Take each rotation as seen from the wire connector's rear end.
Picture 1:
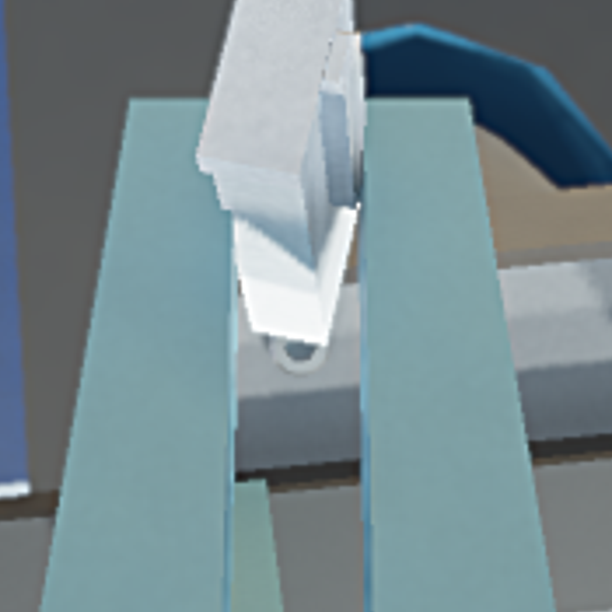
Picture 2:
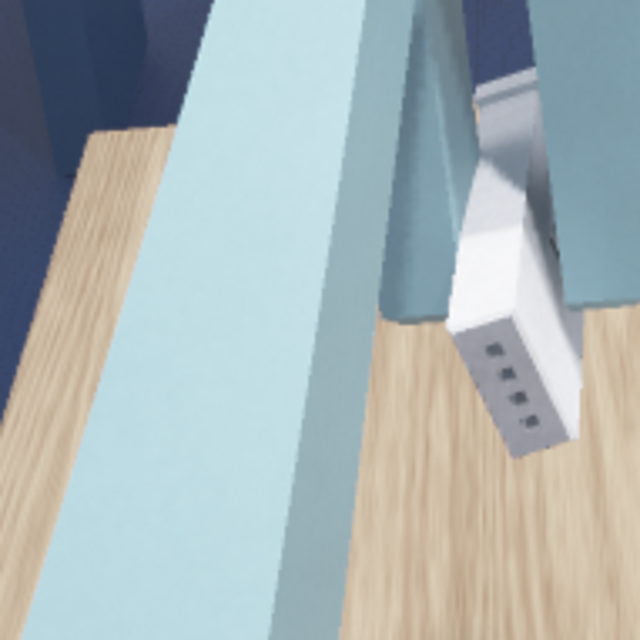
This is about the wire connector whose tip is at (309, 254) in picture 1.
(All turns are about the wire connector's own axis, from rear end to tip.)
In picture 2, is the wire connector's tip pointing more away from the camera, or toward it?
Toward
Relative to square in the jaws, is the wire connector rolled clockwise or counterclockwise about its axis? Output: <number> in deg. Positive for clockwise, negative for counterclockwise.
13
